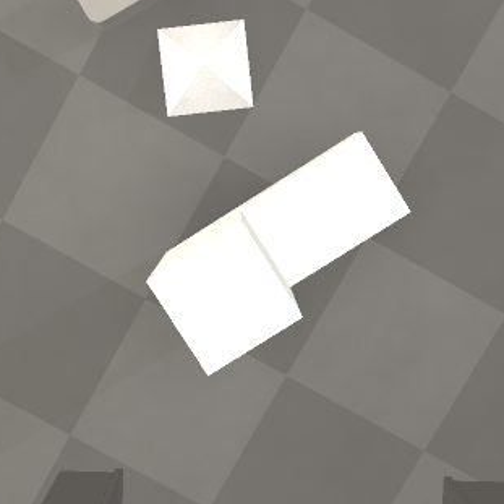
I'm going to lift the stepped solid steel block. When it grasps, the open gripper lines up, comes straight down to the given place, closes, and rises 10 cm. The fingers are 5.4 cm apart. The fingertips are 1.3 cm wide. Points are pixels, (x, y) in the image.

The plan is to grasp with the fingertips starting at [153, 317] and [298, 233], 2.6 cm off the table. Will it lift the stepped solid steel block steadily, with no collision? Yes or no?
Yes
